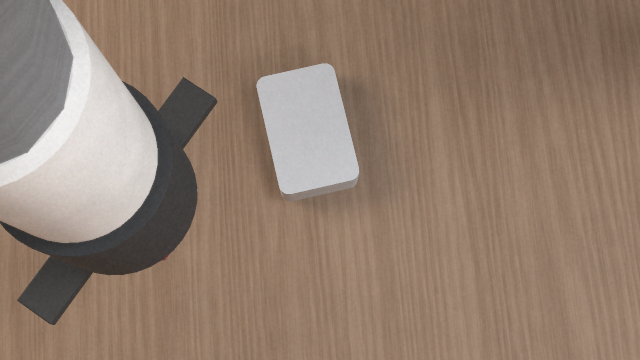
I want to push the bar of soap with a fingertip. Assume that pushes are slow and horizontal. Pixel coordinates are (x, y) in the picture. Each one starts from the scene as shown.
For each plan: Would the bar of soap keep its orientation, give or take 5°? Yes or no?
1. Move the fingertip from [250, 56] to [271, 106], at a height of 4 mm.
No
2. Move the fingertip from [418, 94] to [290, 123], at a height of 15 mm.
No
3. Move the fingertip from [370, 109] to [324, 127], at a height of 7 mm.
Yes
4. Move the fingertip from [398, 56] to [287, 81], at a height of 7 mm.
No
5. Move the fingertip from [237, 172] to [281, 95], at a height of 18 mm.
No
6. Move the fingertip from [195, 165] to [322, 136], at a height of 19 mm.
No
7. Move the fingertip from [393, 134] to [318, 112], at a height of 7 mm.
No
